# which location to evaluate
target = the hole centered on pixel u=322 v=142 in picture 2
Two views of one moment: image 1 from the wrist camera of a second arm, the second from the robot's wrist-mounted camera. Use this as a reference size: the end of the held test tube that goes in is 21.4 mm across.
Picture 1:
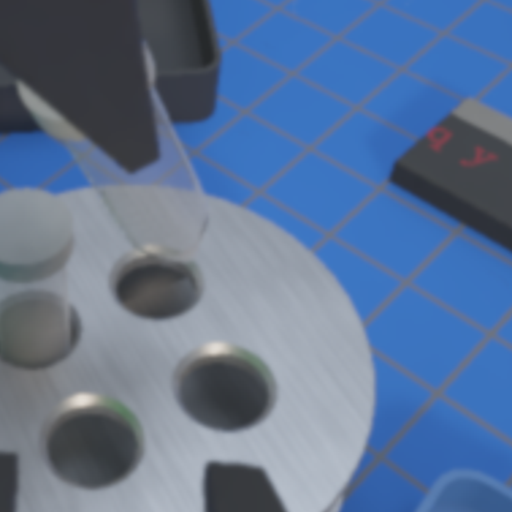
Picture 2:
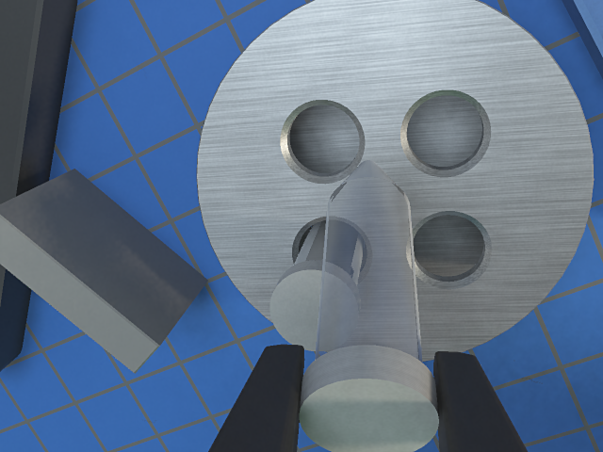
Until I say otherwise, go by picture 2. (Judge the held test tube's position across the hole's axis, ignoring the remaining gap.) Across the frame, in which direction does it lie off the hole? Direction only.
right
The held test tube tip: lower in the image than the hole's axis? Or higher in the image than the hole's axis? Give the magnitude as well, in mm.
0 mm
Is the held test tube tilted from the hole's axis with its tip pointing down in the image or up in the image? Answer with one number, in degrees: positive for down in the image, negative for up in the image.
-21
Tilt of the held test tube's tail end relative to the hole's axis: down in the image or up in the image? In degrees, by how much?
down, 21 deg
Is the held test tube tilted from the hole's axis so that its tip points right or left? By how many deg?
left, 4 deg
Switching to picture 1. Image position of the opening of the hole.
(156, 281)
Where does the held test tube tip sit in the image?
(185, 253)
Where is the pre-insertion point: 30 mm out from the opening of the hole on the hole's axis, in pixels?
(160, 214)
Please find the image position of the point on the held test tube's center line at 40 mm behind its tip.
(141, 174)
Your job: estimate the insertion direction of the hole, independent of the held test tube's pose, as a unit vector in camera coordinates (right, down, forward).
[0.09, 0.63, 0.78]
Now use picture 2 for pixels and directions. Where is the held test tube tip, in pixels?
(368, 168)
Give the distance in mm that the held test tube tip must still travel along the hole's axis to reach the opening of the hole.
33 mm
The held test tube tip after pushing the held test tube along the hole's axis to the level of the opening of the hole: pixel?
(374, 144)
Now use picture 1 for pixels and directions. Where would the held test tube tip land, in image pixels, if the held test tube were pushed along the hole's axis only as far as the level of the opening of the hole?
(178, 327)
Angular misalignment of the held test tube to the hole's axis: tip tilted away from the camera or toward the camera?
away
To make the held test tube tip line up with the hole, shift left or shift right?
left
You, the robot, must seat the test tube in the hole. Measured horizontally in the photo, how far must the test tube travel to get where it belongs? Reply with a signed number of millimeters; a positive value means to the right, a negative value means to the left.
-8 mm
